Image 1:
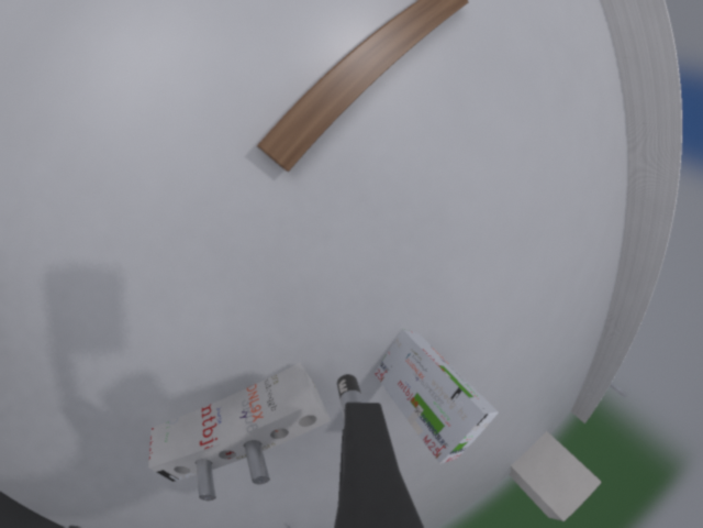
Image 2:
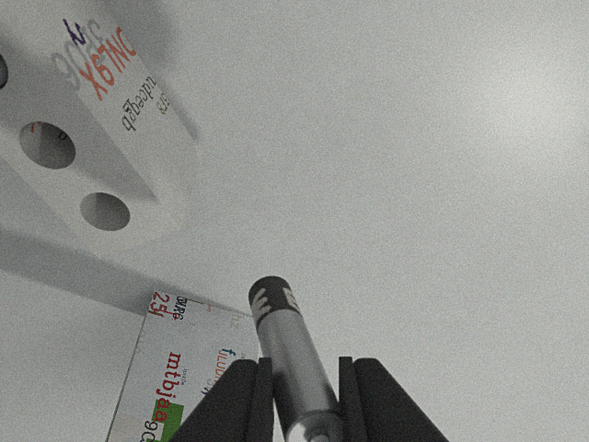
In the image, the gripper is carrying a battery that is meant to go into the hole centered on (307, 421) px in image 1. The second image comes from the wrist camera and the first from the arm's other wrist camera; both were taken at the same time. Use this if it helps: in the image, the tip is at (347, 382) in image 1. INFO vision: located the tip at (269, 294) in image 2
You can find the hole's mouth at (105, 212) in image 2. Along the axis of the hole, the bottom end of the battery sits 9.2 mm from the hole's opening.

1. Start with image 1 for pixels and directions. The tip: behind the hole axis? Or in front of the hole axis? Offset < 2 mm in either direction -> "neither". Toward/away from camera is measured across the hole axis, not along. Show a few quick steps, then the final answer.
Image 1: tip at (347, 382), hole at (307, 421)
Image 2: tip at (269, 294), hole at (105, 212)
Let g be the gap along the axis, d the offset away from image 1's camera, and s the offset to the right in image 1
s ≈ 28.5 mm
In image 1 it looks -11.7 mm out along the axis: 0.82 g + 0.57 d - 0.06 s = -11.7
In image 2 it looks 41.8 mm across the axis (right is positive): -0.64 d + 0.77 s = 41.8
Solving: g = 9.4 mm, d = -31.0 mm
Final answer: In front
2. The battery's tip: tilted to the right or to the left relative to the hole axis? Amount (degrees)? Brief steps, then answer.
Tip at (347, 382)
10 mm back along its center line: (349, 393)
If it were straight, that would be at (354, 396)
The difference has a component of 3.8 px to the left
At about 2.08 px/mm, that's 3.8 / 2.08 = 1.8 mm
Its rear end leans asin(1.8 / 10) = 10° that way, so its tip points to the right
Final answer: Right, 10°
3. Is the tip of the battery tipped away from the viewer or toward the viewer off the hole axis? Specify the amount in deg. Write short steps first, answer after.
If it were straight, the battery would be seen about 51° from end-on
It's seen about 34° from end-on
Its rear end leans 51 - 34 = 17° toward the viewer, so its tip points away from the viewer
Final answer: Away, 17°
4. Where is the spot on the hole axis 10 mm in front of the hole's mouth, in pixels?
(312, 433)
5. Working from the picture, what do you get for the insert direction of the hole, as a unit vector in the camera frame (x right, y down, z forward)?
[-0.39, -0.38, 0.84]
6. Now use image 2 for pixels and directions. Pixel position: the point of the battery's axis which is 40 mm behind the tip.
(310, 417)
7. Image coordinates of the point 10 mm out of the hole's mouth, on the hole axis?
(91, 240)
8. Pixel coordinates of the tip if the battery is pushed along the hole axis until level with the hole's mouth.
(271, 267)
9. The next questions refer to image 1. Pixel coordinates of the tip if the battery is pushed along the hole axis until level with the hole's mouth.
(340, 370)
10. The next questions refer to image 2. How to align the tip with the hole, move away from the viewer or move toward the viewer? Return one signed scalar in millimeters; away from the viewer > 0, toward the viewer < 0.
-5.0
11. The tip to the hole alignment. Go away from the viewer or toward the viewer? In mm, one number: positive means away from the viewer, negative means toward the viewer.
-5.0
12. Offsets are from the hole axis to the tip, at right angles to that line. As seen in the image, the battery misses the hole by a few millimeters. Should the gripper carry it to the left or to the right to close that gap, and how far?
To the left, 41.9 mm
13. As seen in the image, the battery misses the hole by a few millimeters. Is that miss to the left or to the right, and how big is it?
To the right, 41.9 mm
